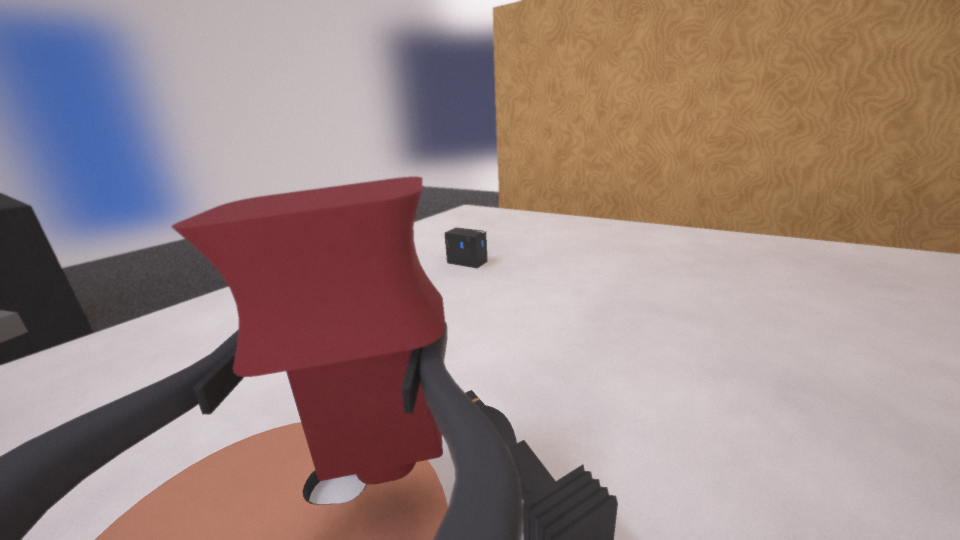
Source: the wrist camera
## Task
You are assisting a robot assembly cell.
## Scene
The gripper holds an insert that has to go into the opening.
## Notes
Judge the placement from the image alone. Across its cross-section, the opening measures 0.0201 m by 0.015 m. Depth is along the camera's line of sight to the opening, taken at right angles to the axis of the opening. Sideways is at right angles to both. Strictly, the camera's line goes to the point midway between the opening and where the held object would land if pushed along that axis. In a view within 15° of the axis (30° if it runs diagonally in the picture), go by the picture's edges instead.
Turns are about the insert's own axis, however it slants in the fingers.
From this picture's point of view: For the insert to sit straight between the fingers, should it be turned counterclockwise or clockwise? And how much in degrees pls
8° clockwise

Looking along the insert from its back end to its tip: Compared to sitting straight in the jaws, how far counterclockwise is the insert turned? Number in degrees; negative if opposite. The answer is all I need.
8

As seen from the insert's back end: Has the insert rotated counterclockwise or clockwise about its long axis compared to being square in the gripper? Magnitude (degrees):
8° counterclockwise

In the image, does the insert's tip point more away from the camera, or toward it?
away

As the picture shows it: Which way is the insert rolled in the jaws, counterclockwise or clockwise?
counterclockwise
